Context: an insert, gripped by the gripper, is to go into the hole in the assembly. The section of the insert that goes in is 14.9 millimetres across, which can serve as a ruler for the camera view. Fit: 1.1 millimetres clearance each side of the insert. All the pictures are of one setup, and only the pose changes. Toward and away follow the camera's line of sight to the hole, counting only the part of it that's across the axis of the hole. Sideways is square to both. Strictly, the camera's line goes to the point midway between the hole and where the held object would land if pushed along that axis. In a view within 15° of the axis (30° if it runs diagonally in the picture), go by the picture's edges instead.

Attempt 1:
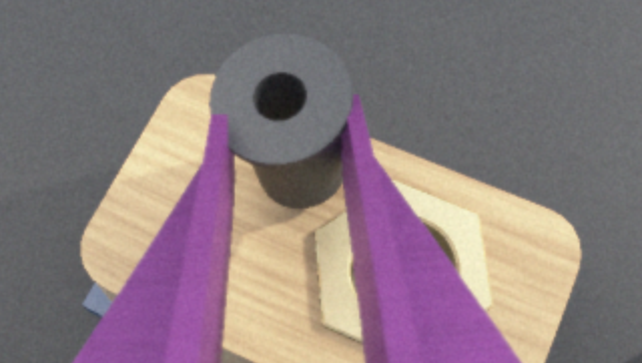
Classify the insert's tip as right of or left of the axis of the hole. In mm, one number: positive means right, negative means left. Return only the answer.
-19
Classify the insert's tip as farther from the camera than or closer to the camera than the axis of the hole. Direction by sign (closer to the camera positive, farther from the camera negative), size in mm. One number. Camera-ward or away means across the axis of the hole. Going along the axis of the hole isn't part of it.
-14
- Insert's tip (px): (301, 166)

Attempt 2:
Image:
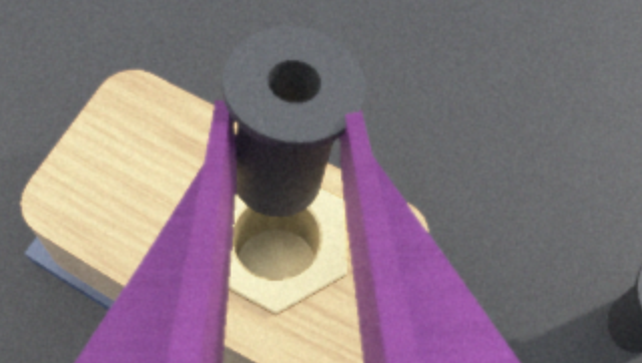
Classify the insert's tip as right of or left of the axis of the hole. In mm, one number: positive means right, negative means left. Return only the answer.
0
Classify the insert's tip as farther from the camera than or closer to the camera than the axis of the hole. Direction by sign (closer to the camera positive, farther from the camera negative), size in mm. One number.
0
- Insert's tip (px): (276, 177)

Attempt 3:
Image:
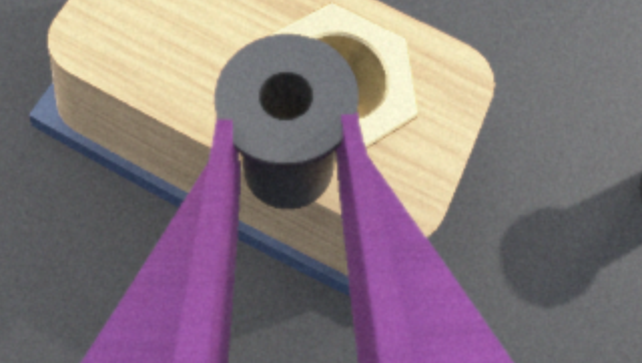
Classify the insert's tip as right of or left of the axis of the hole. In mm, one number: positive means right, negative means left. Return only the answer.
-2
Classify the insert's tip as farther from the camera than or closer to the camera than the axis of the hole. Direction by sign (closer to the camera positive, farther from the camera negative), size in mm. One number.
+21
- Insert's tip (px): (288, 167)

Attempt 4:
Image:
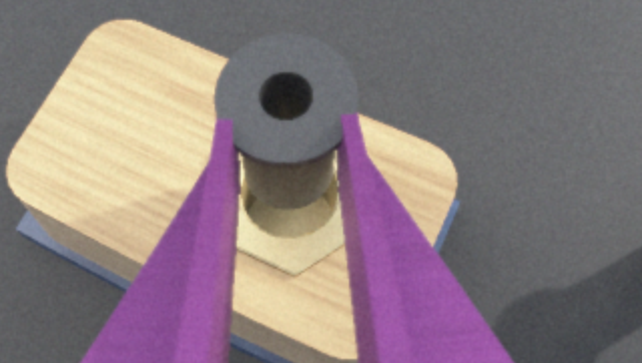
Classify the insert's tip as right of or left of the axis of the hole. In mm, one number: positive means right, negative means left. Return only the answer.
0
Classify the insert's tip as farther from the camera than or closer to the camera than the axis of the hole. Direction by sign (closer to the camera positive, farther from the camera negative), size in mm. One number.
0
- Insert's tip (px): (288, 167)

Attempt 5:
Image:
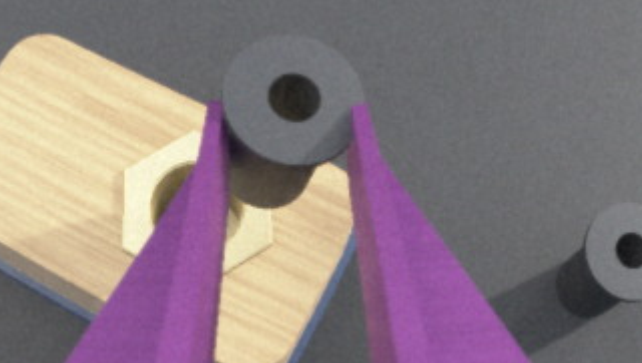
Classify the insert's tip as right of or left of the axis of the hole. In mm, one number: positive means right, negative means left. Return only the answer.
+12
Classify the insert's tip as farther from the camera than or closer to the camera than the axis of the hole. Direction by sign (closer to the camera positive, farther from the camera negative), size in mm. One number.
0
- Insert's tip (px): (266, 166)

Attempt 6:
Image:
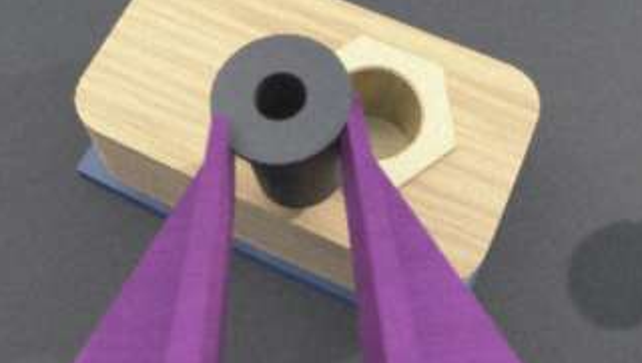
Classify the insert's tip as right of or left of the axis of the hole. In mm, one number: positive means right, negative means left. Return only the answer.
-11
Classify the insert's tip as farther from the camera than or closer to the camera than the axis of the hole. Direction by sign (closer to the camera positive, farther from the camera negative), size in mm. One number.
+12
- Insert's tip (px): (300, 166)

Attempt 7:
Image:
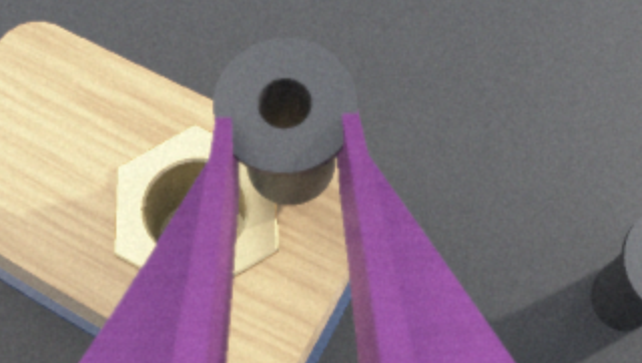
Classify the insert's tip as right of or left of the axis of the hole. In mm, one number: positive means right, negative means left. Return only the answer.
+17
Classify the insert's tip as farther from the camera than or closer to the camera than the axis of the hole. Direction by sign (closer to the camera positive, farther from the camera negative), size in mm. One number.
-5
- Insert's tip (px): (290, 162)

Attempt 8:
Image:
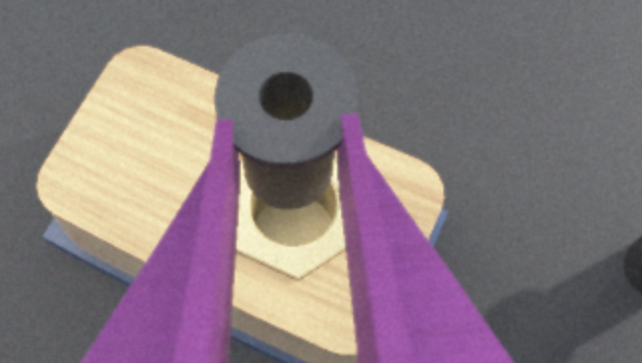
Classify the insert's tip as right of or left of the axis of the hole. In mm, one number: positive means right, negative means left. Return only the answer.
-1
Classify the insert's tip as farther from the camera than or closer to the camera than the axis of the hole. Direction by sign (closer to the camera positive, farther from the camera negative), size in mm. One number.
+4
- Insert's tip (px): (288, 167)
